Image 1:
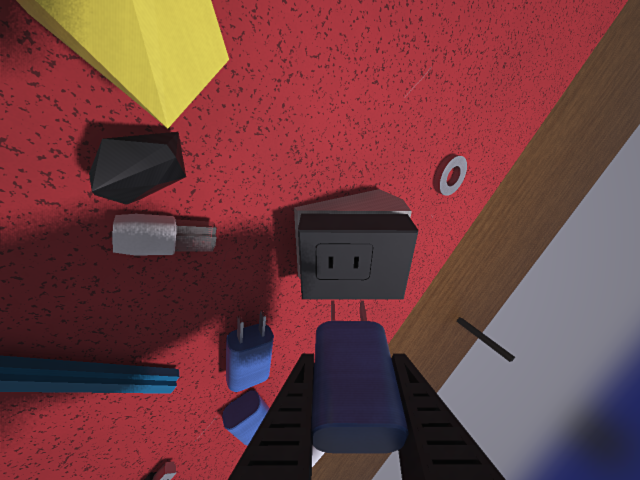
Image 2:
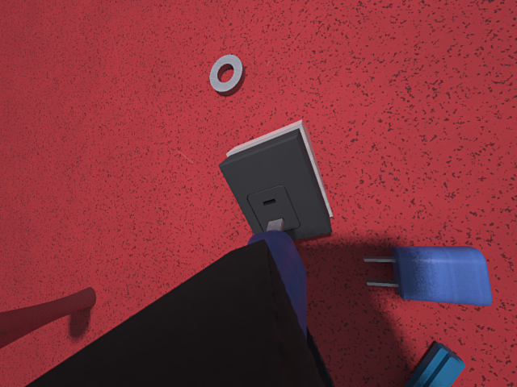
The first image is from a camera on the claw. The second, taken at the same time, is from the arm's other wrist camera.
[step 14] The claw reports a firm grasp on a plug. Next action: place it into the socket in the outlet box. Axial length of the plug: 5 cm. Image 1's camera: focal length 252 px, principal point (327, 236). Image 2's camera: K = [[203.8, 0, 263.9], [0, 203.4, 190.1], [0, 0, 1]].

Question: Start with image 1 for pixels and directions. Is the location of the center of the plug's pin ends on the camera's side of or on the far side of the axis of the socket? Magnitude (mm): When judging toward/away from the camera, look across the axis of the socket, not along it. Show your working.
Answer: Image 1: tip at (347, 305), socket at (343, 262)
Image 2: tip at (281, 232), socket at (273, 211)
Let g be the gap along the axis, d the offset away from image 1's camera, and s the offset to the right in image 1
s ≈ -0.5 mm
In image 1 it looks 18.7 mm out along the axis: 0.59 g + 0.81 d = 18.7
In image 2 it looks 7.8 mm out along the axis: 0.55 g - 0.57 d - 0.61 s = 7.8
Solving: g = 21.4 mm, d = 7.5 mm
Answer: far side, 7.5 mm
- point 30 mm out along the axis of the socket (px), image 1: (348, 306)
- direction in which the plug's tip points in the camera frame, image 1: [0.00, -0.51, 0.86]
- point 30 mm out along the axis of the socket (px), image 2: (263, 249)
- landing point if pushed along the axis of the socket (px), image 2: (286, 207)
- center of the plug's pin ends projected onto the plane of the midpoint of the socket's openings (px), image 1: (343, 274)
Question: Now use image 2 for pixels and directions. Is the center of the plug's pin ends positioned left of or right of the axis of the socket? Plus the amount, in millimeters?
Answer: right, 6.0 mm
